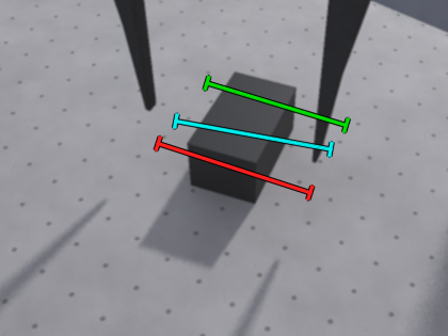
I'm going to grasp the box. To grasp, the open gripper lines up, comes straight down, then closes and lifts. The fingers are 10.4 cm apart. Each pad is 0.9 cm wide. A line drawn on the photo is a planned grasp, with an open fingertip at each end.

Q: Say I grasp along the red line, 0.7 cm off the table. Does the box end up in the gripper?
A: Yes
